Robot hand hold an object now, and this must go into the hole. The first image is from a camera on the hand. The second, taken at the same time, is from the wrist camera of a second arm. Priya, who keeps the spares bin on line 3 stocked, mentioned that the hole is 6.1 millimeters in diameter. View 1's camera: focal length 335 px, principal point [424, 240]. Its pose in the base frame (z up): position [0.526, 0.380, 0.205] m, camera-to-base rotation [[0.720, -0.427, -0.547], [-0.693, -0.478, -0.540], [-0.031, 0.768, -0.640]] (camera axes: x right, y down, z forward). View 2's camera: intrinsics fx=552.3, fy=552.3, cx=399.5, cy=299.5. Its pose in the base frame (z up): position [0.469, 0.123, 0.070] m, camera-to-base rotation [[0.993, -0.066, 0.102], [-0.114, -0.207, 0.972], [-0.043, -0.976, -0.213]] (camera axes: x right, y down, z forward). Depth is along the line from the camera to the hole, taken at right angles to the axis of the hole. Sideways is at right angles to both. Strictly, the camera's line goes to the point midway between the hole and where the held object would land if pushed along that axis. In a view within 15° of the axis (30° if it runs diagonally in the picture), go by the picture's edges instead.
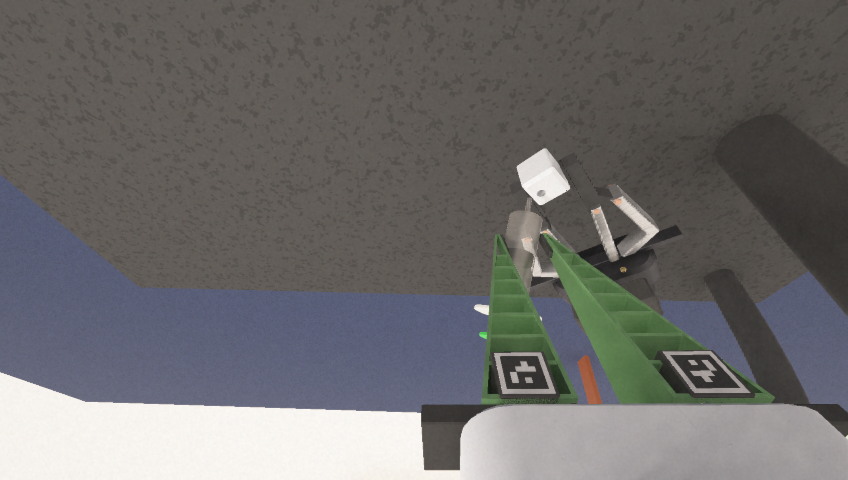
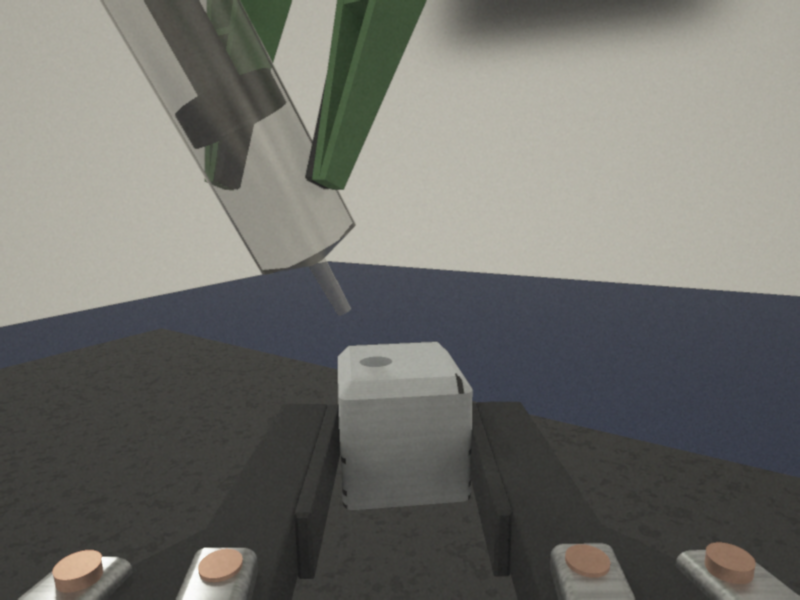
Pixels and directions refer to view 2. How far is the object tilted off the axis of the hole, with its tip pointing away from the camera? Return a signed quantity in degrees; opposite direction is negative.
5

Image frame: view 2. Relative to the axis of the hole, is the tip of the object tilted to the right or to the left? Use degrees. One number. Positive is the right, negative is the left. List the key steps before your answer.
Tip at [344, 311]
50 mm back along its center line: [206, 63]
If it were straight, that would be at [334, 37]
The difference has a component of 126.5 px to the left
At about 5.84 px/mm, that's 126.5 / 5.84 = 21.7 mm
Its rear end leans asin(21.7 / 50) = 26° that way, so its tip points to the right
Answer: 26

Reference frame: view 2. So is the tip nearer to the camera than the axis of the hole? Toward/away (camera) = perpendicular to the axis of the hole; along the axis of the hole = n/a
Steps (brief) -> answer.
View 2: tip at [344, 311], hole at [375, 361]
View 1: tip at [529, 198], hole at [541, 193]
Let g be the gap along the axis, d the offset away from view 2's camera, and s the offset to the right in view 2
s ≈ -5.7 mm
In view 2 it looks 9.9 mm out along the axis: 0.95 g + 0.32 d + 0.01 s = 9.9
In view 1 it looks 0.9 mm out along the axis: 0.7 g - 0.69 d - 0.18 s = 0.9
Solving: g = 7.8 mm, d = 8.1 mm
Answer: No
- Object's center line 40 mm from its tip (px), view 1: [518, 255]
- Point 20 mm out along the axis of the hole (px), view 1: [548, 214]
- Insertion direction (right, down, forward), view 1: [0.01, -0.76, 0.66]
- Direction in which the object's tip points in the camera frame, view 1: [0.28, -0.90, 0.33]
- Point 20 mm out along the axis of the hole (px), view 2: [373, 254]
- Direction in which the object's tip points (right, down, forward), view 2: [0.44, 0.85, 0.30]
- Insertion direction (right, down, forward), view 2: [0.01, 0.98, 0.21]
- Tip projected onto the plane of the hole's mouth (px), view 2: [345, 349]
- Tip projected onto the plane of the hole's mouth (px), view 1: [527, 190]

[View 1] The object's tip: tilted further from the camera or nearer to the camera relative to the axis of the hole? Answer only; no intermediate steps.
Nearer

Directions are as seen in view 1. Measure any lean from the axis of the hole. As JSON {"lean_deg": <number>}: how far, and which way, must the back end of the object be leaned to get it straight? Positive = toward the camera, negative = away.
{"lean_deg": 12}
